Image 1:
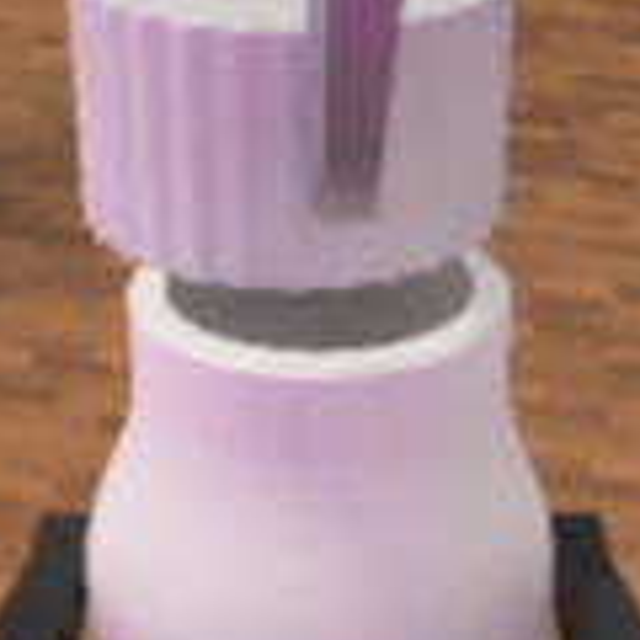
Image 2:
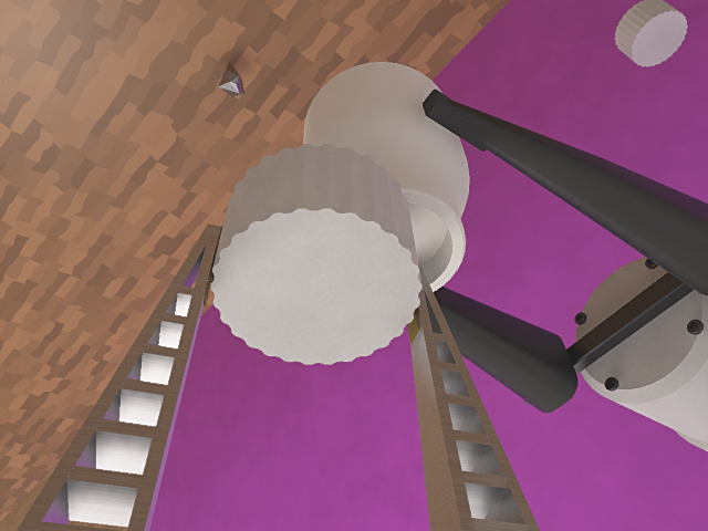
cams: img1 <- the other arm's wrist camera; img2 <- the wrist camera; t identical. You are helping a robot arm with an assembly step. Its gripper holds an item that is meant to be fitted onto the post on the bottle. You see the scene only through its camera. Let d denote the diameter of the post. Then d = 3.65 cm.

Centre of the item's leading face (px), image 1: (293, 202)
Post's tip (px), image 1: (319, 282)
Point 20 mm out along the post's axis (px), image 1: (319, 78)
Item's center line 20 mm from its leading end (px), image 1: (291, 10)
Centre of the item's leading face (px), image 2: (318, 225)
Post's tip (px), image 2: (391, 252)
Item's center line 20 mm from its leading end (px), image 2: (317, 280)
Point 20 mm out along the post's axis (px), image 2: (398, 308)
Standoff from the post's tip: 0.1 mm
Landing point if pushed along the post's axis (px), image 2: (318, 224)
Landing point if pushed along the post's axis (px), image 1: (293, 203)

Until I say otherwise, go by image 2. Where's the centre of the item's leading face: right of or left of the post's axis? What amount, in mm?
Left, 17.3 mm

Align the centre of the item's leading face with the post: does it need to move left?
No

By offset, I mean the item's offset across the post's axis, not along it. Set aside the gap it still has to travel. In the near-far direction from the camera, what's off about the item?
It's too near the camera.

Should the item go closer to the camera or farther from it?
Farther
